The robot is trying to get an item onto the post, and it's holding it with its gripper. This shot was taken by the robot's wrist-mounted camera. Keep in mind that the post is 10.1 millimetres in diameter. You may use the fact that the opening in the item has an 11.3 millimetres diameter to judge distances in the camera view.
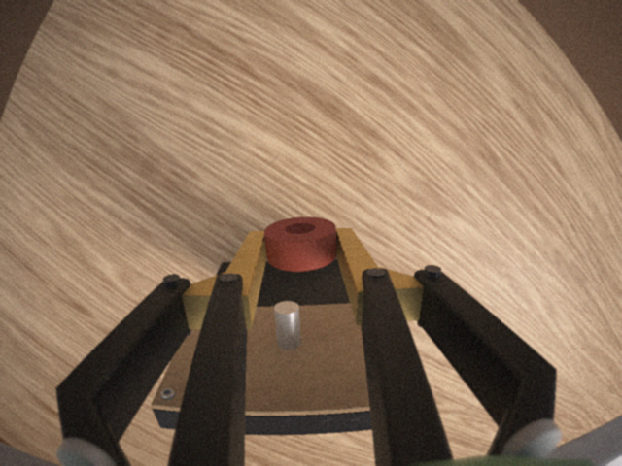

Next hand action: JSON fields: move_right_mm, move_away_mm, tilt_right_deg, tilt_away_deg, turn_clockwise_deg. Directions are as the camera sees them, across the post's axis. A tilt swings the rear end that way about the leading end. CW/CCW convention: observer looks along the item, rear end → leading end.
{"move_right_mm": -6.9, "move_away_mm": 0.5, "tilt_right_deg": 2, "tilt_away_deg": 3, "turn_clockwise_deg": 0}
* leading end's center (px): [302, 255]
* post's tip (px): [286, 307]
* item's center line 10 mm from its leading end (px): [300, 230]
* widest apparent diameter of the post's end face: 25 px
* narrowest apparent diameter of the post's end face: 13 px
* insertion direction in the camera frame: [0.02, 0.95, 0.32]
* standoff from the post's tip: 22.6 mm
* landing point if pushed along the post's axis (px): [303, 307]
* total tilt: 4°
